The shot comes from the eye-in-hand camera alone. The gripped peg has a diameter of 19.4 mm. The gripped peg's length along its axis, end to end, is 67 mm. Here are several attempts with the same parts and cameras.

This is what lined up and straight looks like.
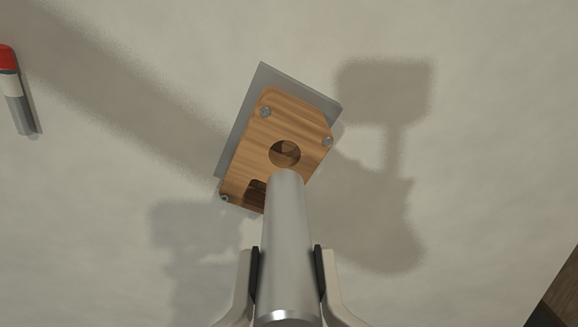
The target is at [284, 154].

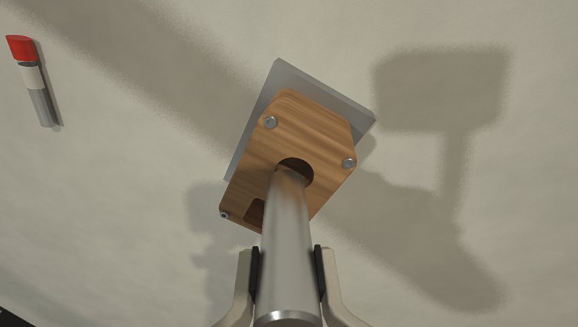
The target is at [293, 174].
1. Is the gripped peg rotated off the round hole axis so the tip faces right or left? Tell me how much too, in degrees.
Left, 9 deg
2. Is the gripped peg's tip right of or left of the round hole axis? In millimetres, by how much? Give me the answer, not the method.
Left, 3.3 mm
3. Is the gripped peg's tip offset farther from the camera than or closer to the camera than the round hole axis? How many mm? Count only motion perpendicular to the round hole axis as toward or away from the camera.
Farther, 5.6 mm

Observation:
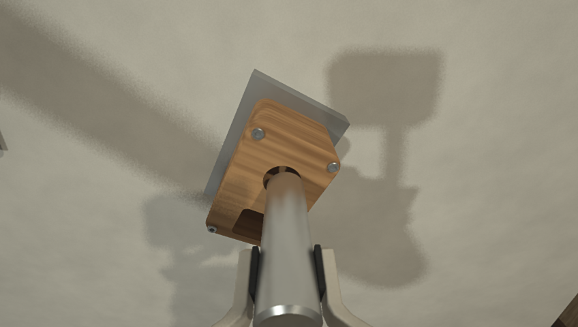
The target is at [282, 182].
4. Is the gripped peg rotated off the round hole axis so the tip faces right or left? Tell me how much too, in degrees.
0 deg
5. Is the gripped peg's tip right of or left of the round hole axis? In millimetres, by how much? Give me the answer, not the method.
Right, 1.7 mm
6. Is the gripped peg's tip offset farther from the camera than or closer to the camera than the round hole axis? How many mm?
Farther, 1.2 mm

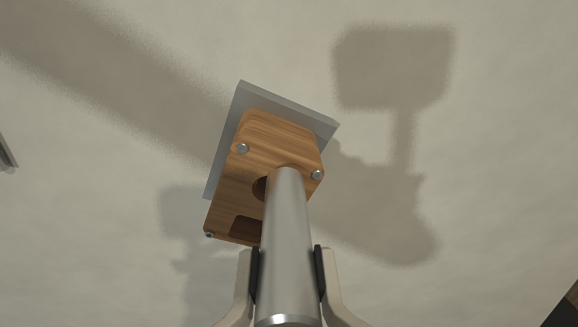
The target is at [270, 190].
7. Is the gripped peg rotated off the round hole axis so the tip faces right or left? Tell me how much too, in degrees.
0 deg
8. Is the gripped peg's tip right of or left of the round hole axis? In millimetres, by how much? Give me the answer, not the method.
Right, 7.8 mm
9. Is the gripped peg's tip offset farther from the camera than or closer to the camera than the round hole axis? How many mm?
Closer, 11.0 mm

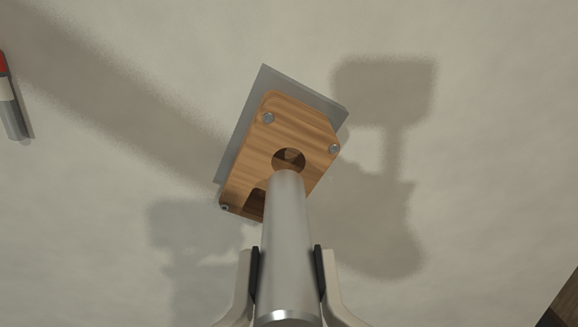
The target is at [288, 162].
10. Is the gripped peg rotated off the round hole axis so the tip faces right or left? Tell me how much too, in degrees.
0 deg
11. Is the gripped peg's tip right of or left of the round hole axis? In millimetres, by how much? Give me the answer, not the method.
Left, 2.1 mm
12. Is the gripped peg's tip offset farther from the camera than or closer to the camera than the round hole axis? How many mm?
0.0 mm

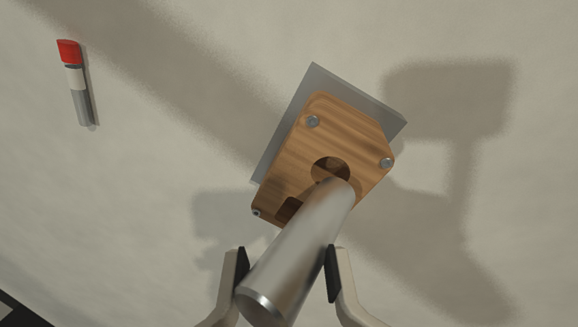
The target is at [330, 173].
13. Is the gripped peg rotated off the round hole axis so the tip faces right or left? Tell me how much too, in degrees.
Right, 20 deg
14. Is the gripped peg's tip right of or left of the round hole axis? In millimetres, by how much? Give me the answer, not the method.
Right, 3.6 mm
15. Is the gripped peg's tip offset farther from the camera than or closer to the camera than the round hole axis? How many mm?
Farther, 5.8 mm

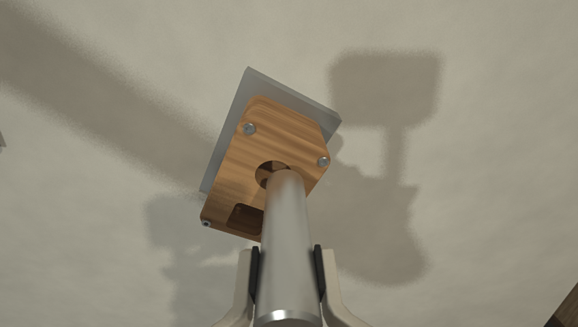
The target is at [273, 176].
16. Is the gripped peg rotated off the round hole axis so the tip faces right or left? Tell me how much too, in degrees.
0 deg
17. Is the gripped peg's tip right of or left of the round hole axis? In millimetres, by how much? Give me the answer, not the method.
Right, 6.1 mm

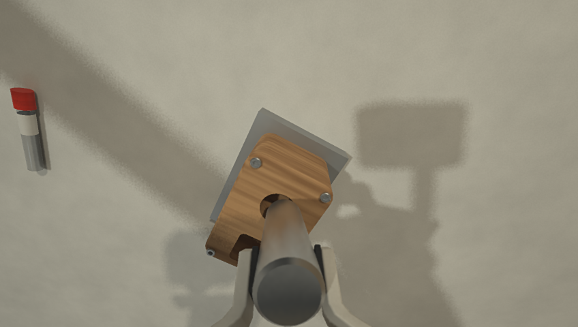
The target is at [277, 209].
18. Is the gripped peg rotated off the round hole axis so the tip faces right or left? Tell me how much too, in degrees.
Left, 3 deg
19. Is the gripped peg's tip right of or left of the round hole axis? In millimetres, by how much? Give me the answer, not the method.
Right, 3.9 mm
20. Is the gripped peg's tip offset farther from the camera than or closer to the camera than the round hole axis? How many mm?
Farther, 1.3 mm
